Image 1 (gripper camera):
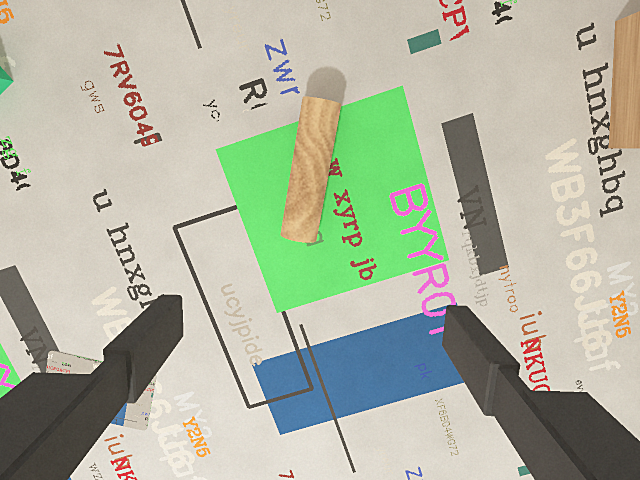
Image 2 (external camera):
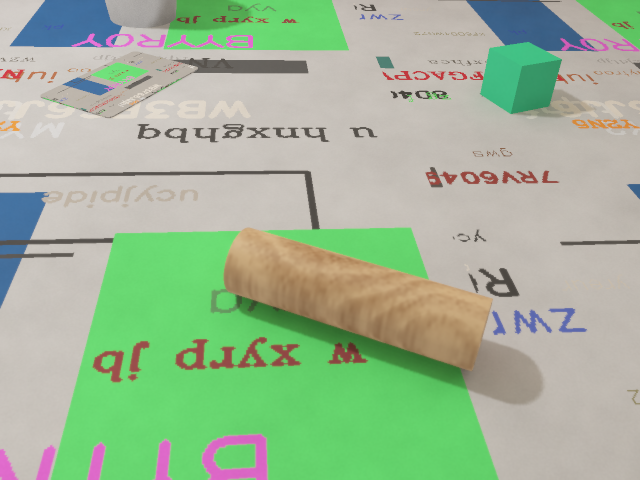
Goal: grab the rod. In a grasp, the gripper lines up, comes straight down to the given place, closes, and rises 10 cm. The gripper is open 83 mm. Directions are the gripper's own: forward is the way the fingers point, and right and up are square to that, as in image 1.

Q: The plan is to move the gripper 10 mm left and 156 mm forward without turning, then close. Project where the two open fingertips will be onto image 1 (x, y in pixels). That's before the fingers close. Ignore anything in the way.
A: [242, 224] and [363, 228]

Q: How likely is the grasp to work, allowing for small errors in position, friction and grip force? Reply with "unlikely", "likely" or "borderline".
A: borderline

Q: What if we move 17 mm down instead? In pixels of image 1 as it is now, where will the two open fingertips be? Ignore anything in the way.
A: [185, 363] and [438, 372]

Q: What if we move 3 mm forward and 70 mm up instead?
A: [177, 83] and [466, 95]

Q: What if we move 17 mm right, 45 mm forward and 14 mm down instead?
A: [258, 305] and [449, 312]

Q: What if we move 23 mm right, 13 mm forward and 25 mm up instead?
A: [260, 233] and [507, 242]
